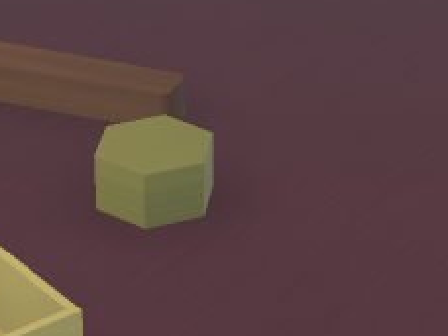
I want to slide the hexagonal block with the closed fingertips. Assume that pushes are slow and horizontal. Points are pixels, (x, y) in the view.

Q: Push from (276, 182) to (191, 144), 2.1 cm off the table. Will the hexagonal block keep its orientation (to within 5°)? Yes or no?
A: No
